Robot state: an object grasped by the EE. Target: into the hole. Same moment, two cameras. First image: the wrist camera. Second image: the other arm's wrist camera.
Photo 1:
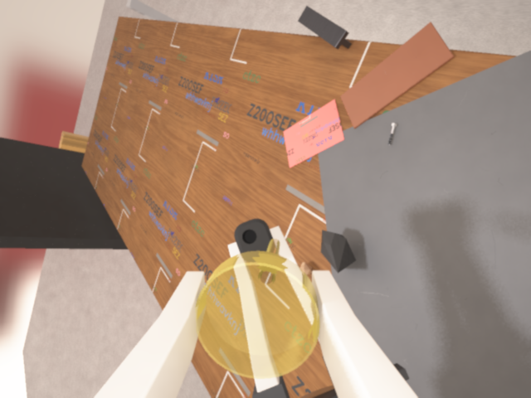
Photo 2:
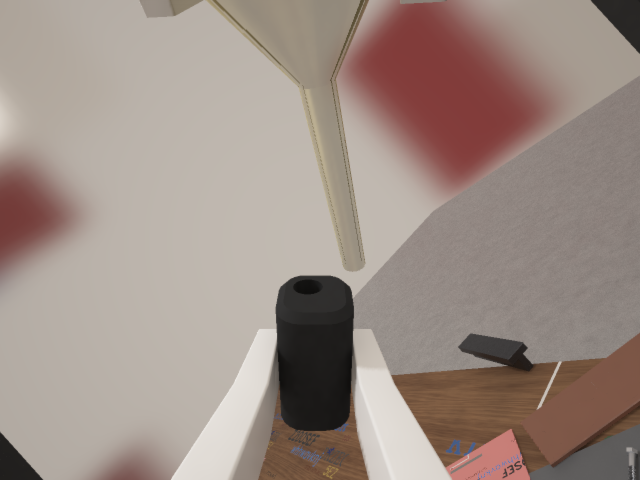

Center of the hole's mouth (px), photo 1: [249, 236]
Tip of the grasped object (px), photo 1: [274, 243]
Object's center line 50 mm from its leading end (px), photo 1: [265, 284]
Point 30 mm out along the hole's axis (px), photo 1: [246, 237]
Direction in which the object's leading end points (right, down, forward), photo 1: [0.10, -0.17, 0.98]
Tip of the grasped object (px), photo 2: [354, 264]
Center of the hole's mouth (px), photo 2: [307, 286]
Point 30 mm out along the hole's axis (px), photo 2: [306, 179]
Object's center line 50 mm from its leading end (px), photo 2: [309, 44]
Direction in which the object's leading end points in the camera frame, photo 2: [0.20, 0.79, 0.58]
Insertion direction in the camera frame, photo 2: [0.00, 0.92, 0.39]
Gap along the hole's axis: 11.1 mm
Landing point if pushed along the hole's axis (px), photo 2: [352, 302]
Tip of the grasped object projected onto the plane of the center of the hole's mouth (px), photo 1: [274, 243]

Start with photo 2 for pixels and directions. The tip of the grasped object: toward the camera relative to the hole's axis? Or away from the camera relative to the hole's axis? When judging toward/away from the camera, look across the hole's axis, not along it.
Toward

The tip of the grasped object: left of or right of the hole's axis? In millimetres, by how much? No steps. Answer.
Right, 11.9 mm

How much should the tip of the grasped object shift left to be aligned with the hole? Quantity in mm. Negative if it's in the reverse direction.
11.9

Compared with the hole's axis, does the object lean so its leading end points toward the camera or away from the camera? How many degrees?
Away, 13°

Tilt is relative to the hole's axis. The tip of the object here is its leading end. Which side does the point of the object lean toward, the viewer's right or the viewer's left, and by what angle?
The viewer's right, 11°

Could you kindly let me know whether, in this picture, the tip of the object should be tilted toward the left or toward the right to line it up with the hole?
The tip should be tilted toward the left.

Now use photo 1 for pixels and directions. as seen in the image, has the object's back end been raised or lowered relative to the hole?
it's been lowered.

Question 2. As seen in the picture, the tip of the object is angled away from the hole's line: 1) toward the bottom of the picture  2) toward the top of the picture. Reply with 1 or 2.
2

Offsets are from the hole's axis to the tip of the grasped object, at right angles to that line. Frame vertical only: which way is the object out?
Toward the bottom
